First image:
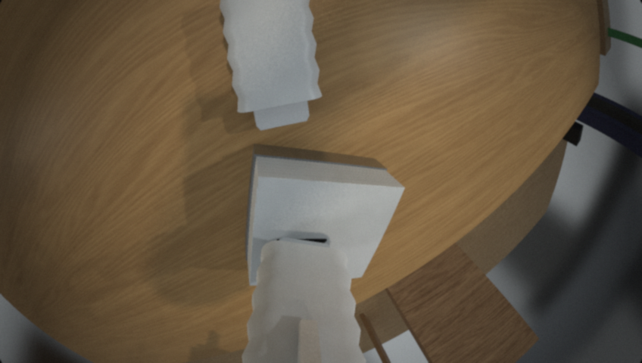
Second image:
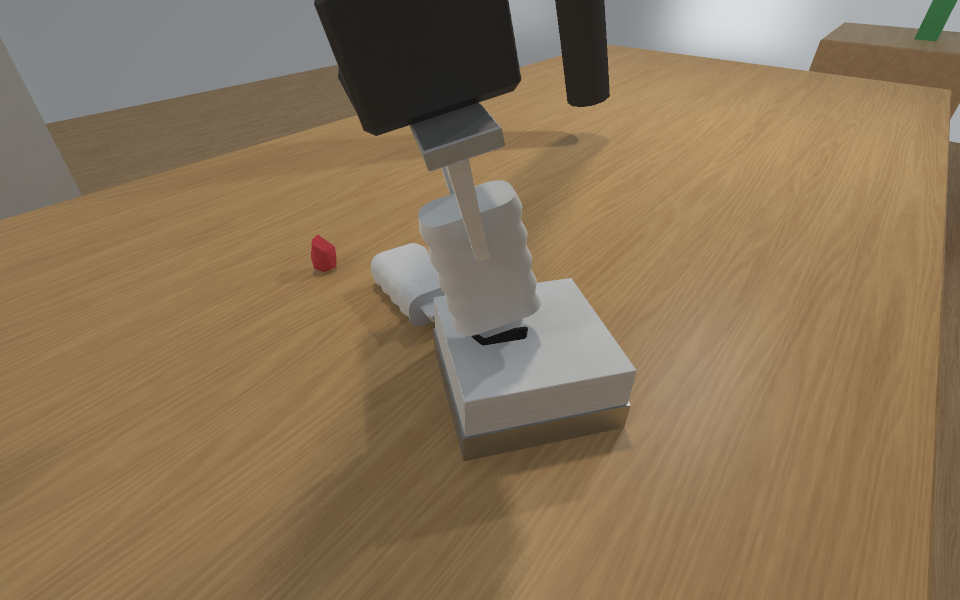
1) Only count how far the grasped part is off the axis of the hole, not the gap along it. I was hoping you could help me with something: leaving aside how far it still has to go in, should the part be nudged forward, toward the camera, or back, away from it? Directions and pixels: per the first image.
back
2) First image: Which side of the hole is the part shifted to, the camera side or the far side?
The camera side, 2.5 mm.
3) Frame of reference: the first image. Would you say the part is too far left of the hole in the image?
No
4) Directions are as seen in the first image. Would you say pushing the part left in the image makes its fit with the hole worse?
No
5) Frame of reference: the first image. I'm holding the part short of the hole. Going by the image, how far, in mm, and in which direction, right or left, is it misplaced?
1.4 mm, right
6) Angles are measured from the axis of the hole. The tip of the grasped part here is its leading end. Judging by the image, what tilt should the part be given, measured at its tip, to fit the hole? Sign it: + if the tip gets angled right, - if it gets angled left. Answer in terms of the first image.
-13°
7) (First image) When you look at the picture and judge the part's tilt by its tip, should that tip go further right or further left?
The tip should go further left.
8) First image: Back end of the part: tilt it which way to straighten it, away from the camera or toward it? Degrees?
Away from the camera, 5°
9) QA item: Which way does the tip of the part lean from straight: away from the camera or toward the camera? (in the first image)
The tip leans 5° away from the camera.
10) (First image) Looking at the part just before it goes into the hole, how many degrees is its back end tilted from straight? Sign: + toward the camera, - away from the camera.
+5°
